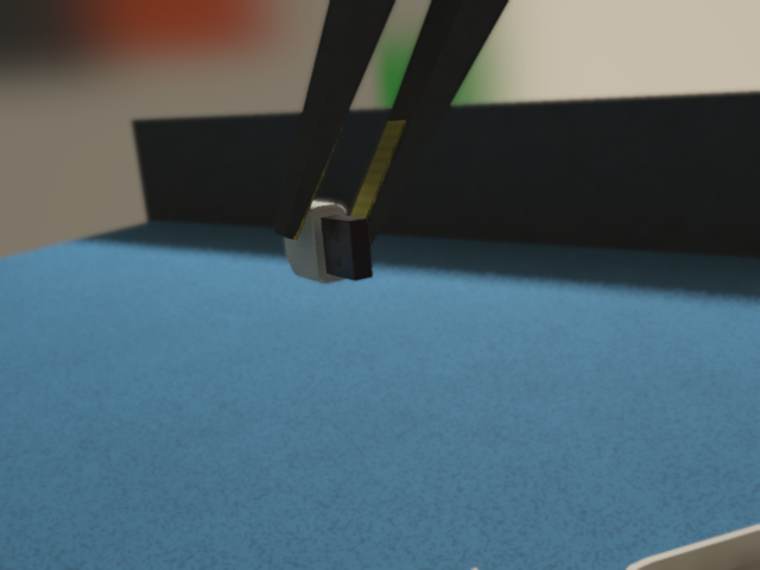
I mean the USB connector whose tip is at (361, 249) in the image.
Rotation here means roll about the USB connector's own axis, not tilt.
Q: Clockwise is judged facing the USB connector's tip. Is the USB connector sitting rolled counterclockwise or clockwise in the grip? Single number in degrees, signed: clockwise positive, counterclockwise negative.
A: -30
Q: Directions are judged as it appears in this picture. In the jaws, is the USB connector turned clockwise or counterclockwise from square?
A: counterclockwise
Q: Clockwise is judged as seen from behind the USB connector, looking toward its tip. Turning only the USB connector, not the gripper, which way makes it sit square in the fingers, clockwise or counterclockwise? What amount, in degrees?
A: 30° counterclockwise
